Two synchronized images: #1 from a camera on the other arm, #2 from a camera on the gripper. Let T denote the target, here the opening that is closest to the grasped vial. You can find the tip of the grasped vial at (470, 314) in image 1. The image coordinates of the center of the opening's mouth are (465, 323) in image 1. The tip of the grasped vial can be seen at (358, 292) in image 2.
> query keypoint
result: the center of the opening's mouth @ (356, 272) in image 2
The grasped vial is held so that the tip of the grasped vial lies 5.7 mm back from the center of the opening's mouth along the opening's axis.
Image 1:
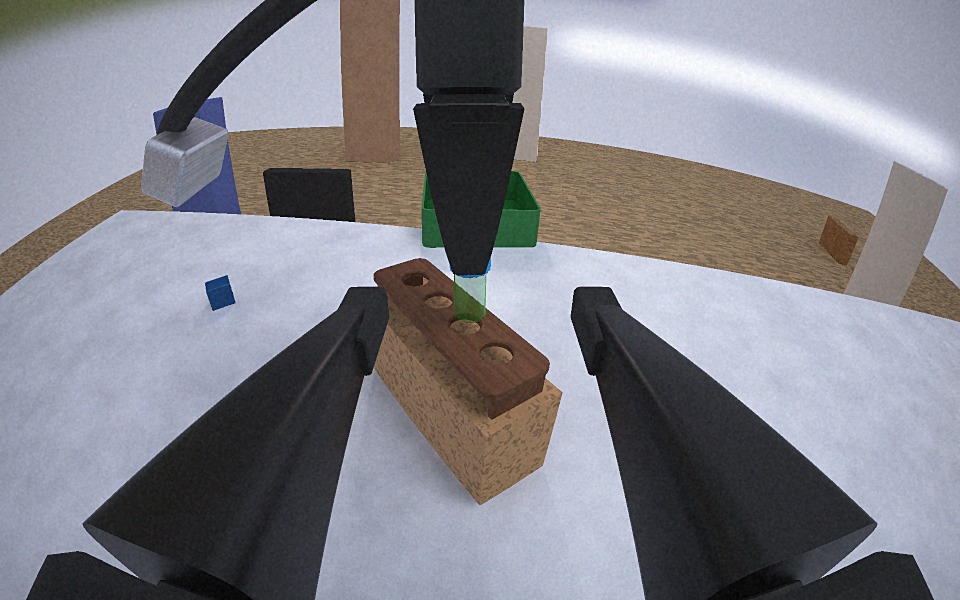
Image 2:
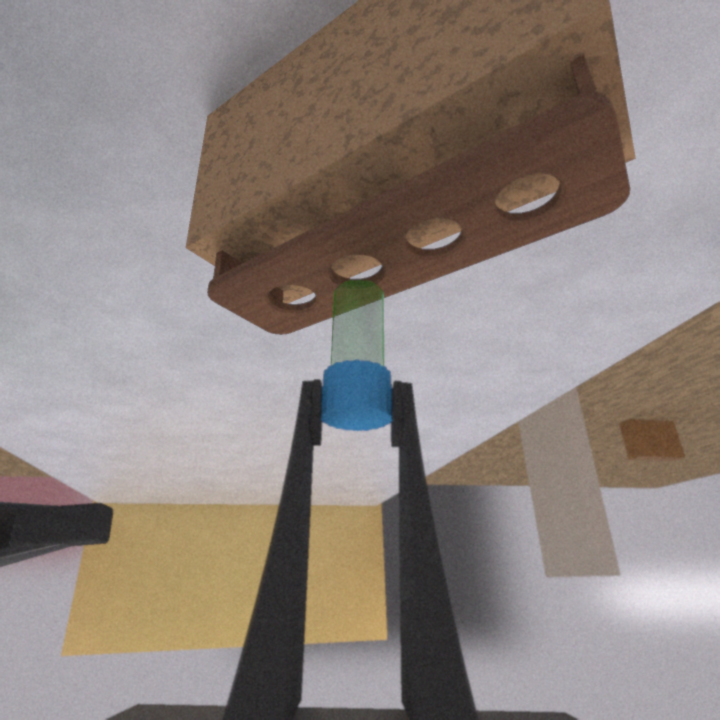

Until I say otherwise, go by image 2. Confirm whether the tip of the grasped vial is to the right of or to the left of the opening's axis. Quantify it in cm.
right, 0.05 cm

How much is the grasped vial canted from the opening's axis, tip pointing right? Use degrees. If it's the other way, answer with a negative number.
+2.2

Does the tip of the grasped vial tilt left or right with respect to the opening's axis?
right

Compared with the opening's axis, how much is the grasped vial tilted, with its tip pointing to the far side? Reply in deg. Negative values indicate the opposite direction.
+1.9

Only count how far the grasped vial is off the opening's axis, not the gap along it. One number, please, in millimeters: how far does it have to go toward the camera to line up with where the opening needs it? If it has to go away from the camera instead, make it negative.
+2.6 mm

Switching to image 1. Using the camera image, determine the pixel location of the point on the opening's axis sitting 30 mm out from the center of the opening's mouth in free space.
(466, 273)

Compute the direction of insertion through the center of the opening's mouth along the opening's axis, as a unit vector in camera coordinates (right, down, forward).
[-0.04, 0.83, 0.56]

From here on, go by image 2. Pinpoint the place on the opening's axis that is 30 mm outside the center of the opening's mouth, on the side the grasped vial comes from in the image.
(359, 359)

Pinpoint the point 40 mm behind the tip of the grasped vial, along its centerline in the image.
(356, 413)

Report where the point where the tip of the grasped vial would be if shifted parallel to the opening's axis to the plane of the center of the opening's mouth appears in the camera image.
(358, 277)

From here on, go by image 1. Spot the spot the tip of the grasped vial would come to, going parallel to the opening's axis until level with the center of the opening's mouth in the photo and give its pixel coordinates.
(469, 322)

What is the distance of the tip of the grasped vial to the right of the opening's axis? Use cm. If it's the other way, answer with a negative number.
+0.26

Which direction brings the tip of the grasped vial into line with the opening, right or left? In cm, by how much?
left, 0.26 cm
